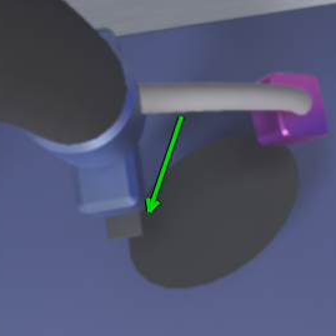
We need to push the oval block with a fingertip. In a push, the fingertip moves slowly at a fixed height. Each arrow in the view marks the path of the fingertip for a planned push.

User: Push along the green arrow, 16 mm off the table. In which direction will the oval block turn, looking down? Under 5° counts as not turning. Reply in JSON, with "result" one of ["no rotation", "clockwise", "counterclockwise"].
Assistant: {"result": "counterclockwise"}
